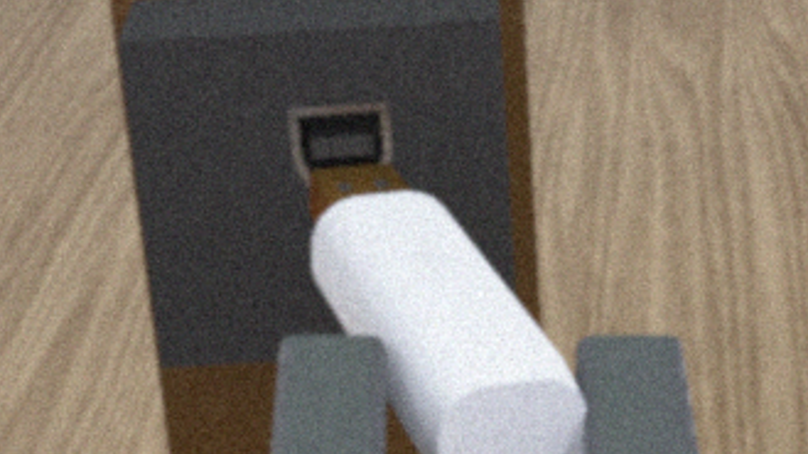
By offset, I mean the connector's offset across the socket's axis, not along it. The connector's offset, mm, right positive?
1.3 mm
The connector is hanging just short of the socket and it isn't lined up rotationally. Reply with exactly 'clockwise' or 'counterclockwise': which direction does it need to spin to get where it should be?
counterclockwise
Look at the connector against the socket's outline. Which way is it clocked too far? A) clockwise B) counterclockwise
A
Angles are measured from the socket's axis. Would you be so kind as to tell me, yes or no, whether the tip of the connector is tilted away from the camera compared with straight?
Yes
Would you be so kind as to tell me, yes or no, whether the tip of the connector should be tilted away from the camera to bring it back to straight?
No
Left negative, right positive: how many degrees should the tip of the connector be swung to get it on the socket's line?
15°
